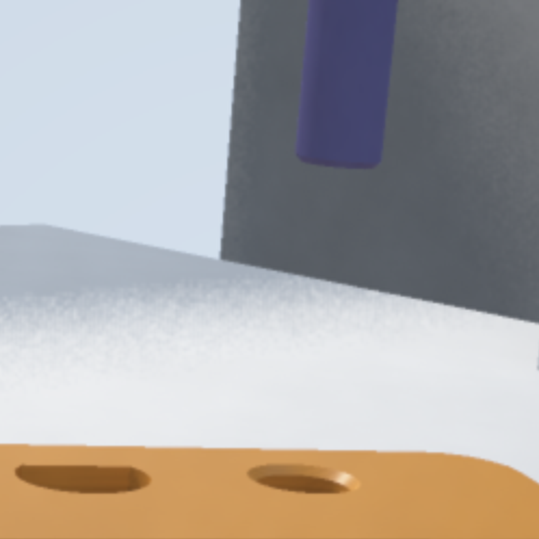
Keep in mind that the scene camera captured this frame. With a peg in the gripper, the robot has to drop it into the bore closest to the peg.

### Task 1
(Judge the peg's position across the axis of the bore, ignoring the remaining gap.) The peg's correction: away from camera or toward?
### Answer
Away from the camera.
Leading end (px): (337,164)
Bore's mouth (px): (303,478)
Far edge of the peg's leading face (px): (337,162)
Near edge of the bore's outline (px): (302,490)
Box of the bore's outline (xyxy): [256, 466, 351, 491]
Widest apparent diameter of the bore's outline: 95 px
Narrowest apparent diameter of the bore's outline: 23 px
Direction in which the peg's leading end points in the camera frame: [-0.10, 0.96, 0.27]
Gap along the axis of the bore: 40 mm
